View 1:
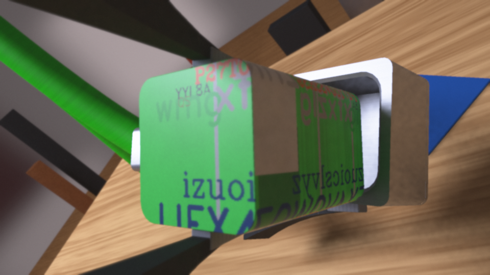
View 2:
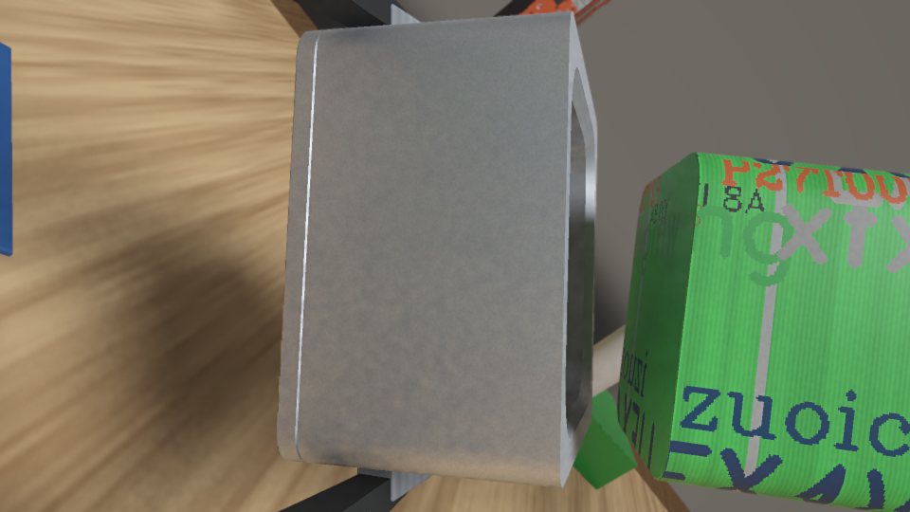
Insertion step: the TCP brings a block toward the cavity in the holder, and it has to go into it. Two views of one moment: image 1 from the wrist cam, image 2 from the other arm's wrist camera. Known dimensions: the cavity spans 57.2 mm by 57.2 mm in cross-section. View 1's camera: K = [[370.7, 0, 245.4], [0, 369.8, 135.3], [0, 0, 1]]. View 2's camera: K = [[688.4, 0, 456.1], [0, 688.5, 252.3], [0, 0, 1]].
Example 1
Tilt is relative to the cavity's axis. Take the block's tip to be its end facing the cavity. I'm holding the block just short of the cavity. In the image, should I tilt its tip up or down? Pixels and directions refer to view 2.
Down

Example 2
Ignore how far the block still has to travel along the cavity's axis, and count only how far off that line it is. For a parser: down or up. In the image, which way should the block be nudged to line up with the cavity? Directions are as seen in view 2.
up

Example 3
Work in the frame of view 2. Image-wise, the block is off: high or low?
Low

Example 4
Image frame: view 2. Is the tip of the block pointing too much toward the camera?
Yes
